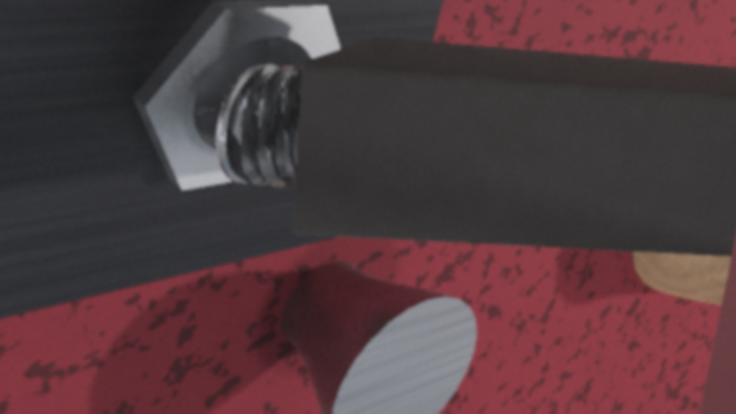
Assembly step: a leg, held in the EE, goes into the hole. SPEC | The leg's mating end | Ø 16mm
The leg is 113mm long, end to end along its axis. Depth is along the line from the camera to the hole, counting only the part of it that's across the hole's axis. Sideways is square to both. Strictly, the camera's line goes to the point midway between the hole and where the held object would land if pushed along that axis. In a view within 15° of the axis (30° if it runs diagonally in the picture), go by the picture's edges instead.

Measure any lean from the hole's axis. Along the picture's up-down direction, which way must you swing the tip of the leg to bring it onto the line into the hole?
Upward

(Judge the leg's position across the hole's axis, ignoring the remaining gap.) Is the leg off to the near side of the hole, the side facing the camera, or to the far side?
near

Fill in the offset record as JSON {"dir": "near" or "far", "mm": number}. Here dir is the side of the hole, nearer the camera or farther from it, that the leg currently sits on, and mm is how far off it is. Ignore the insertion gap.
{"dir": "near", "mm": 3}

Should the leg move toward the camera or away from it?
away

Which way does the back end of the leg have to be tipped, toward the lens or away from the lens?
Toward the lens

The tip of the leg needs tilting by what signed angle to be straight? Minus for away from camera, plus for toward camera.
-17°

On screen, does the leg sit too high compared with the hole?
No

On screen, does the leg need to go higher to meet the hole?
Yes
